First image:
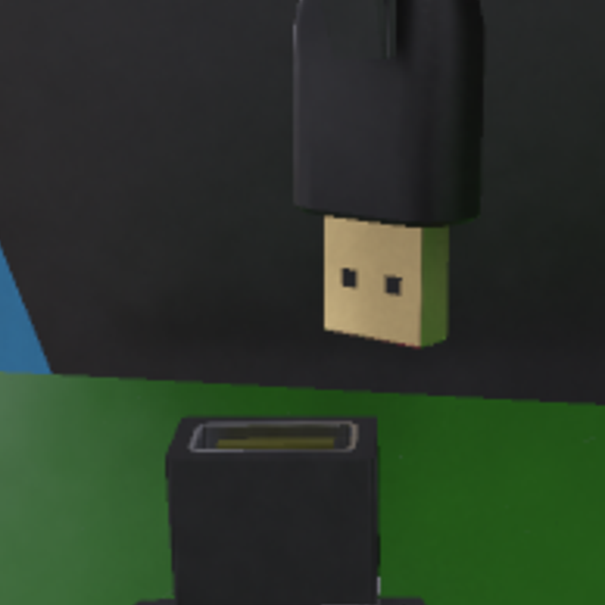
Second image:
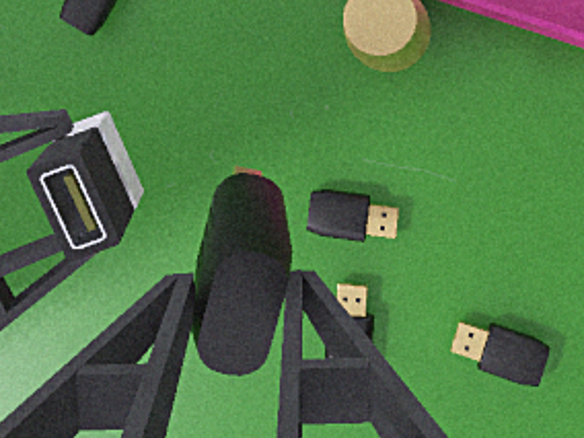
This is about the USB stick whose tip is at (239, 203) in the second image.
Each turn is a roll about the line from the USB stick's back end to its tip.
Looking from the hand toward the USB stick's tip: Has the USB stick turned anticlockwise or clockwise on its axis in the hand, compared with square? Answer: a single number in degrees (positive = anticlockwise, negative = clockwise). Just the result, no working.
-16
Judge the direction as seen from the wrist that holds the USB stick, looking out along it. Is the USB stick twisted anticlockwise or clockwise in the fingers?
Clockwise
